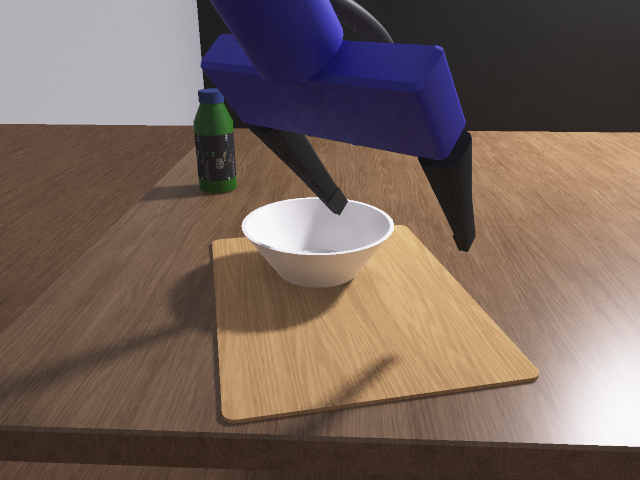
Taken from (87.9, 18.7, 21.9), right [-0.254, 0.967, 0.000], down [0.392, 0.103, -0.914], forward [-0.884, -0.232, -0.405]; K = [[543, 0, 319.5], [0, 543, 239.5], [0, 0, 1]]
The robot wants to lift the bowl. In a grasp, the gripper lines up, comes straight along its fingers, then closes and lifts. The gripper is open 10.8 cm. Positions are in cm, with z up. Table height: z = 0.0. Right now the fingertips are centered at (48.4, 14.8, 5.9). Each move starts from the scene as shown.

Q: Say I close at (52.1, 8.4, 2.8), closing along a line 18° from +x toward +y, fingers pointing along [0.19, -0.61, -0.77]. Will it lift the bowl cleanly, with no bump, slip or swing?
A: No.

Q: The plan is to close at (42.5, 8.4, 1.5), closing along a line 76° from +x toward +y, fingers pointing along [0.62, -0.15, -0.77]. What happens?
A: It slips out as the fingers close.

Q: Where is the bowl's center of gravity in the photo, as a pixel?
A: (318, 248)
